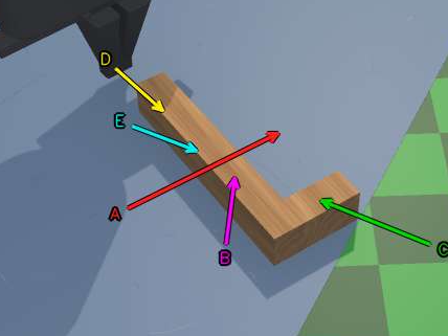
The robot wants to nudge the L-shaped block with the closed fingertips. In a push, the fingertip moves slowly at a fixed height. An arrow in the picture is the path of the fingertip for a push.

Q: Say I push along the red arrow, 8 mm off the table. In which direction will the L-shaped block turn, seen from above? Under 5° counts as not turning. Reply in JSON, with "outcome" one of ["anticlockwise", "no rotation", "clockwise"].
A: {"outcome": "clockwise"}
